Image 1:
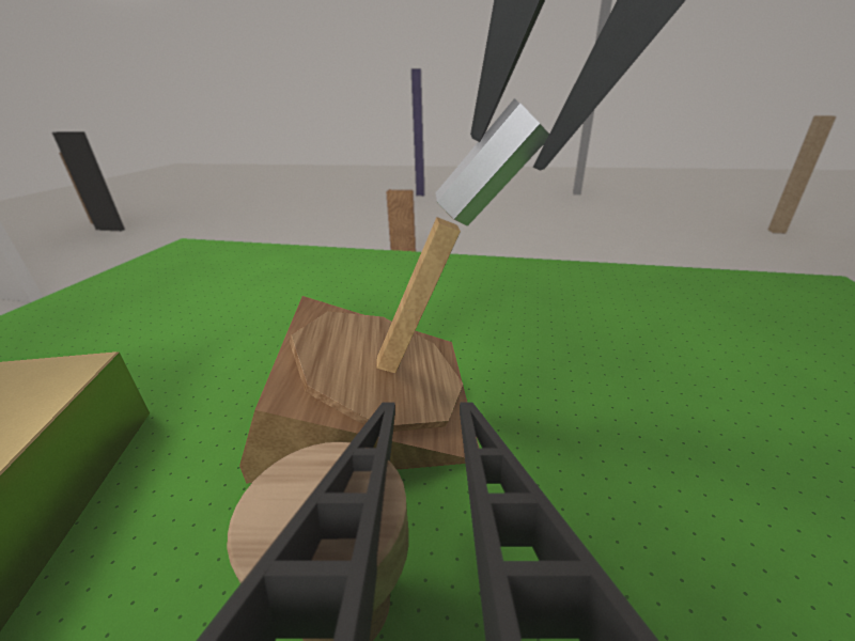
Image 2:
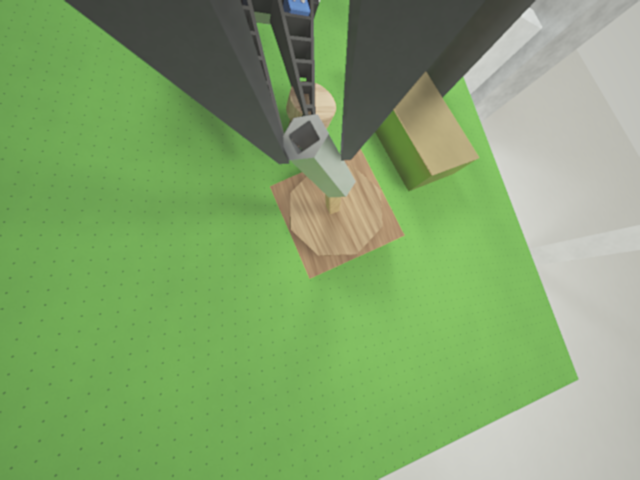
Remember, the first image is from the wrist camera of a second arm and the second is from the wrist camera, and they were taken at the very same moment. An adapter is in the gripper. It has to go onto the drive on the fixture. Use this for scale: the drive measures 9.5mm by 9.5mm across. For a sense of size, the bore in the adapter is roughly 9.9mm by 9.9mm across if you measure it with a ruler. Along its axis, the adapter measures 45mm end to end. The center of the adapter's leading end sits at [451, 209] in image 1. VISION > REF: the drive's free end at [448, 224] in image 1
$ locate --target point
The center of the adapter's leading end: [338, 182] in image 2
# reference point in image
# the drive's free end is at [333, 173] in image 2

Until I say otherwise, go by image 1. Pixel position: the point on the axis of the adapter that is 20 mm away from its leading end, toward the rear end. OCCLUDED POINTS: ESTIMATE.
[485, 171]

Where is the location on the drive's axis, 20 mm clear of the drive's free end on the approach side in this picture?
[469, 175]

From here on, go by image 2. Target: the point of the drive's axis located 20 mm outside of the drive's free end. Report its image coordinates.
[334, 156]

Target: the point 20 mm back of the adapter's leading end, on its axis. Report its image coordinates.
[326, 166]

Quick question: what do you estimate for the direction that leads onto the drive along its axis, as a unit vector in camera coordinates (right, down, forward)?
[0.02, 0.15, 0.99]

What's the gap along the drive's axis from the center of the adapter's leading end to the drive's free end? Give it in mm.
4.2 mm

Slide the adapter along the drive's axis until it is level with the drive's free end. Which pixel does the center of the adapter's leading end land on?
[338, 185]

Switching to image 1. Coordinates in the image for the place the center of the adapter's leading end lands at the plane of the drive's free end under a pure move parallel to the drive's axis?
[447, 219]

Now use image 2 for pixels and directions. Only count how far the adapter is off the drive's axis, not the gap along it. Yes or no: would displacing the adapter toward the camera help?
No

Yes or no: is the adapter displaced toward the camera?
Yes

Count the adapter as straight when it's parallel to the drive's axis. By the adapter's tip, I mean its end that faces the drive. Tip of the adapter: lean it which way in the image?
Left

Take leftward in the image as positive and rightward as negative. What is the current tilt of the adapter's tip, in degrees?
-18.2°

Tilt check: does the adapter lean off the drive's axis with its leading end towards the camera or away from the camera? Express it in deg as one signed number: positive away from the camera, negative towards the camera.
0.0

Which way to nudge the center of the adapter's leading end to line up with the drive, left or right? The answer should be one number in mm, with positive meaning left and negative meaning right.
3.0
